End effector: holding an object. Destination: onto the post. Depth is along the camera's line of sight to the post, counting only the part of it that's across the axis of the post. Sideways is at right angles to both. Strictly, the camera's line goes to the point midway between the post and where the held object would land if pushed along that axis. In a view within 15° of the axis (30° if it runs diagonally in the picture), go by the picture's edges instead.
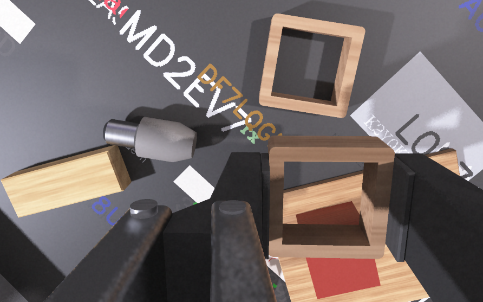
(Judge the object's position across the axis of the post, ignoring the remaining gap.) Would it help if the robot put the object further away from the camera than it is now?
Yes
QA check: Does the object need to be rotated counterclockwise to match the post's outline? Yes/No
Yes
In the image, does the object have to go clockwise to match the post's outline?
No.
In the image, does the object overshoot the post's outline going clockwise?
Yes.
